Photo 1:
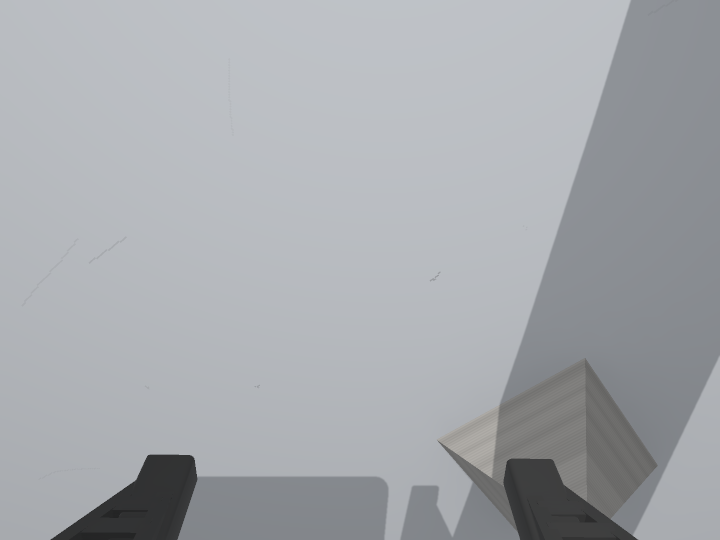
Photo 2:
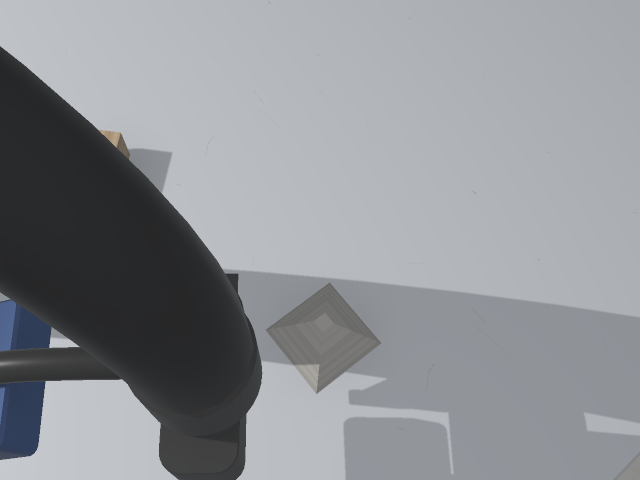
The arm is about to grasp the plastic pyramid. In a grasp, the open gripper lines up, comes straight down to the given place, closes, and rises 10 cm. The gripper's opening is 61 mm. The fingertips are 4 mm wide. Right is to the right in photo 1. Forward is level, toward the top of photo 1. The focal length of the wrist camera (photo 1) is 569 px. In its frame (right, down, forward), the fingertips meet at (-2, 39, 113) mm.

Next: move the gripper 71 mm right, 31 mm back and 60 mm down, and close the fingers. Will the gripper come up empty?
Yes.

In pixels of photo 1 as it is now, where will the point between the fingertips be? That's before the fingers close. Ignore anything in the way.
(578, 403)

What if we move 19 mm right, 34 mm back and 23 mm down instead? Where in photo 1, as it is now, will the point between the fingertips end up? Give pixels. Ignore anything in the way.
(424, 499)

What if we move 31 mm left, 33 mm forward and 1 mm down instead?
(170, 324)
